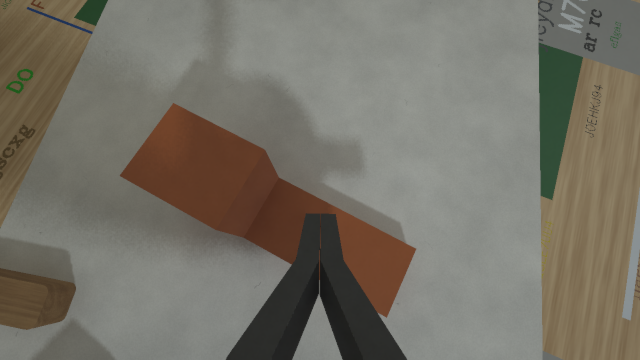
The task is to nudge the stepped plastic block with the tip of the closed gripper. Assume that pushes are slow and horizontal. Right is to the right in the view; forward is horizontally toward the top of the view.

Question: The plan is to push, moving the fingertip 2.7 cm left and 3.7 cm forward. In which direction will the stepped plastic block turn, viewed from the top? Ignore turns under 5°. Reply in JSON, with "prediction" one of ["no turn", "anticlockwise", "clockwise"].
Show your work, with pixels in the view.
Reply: The push goes from (320, 231) to (259, 147).
In the view, it goes mostly up.
The center of mass is at (254, 201). Projected to the push's height, it's at (239, 188).
The push's line passes right of the center of mass.
Pushing up, right of the center of mass, turns it counterclockwise.
Answer: {"prediction": "anticlockwise"}

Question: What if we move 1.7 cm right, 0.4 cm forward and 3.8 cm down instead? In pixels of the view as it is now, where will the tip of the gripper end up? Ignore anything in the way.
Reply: (351, 230)

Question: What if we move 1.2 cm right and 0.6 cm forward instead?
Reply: (349, 218)
